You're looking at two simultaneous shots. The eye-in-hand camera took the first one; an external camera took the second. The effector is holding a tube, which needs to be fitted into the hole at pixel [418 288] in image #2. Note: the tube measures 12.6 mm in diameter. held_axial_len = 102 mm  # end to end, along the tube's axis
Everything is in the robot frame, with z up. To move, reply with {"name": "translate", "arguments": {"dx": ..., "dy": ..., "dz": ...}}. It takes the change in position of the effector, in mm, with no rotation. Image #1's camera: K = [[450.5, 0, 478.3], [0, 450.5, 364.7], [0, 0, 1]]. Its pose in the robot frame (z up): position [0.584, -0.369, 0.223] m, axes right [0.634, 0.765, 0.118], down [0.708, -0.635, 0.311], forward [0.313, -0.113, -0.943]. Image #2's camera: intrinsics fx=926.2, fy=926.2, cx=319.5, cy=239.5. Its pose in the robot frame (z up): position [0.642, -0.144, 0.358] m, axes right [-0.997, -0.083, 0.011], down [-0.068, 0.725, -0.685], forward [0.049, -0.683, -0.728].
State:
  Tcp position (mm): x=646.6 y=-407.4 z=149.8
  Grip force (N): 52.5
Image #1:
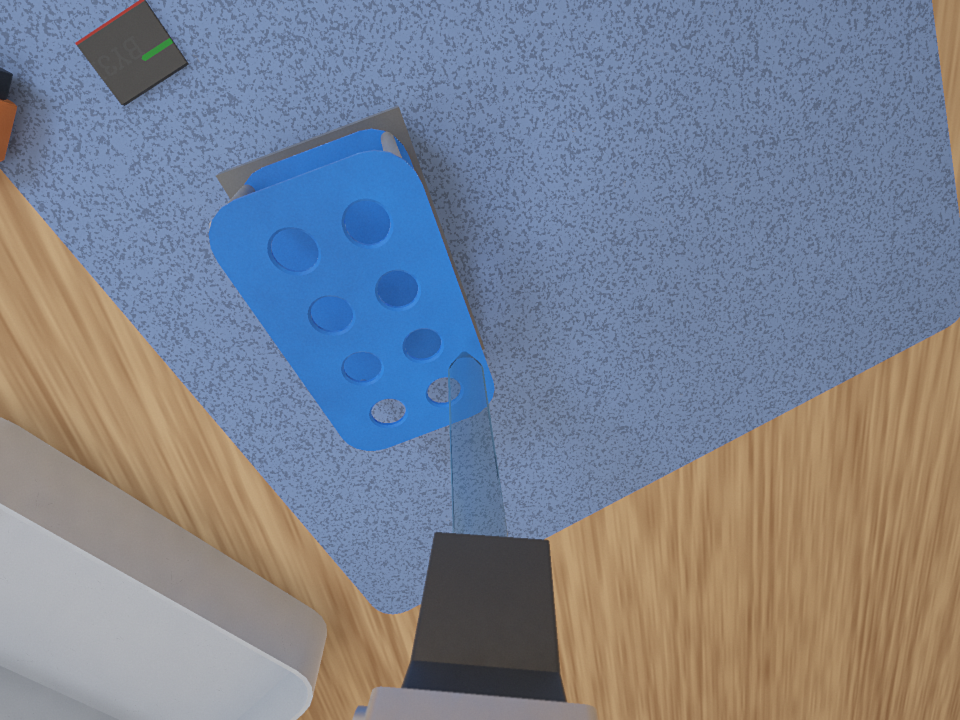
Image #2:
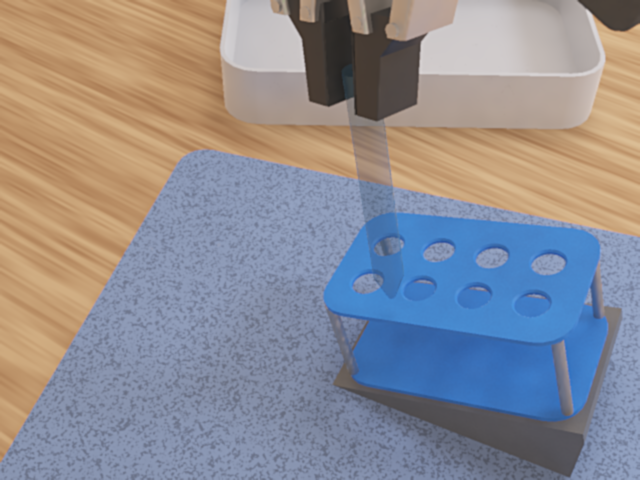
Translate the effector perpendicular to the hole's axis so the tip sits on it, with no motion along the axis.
{"name": "translate", "arguments": {"dx": -9.4, "dy": -10.6, "dz": 1.6}}
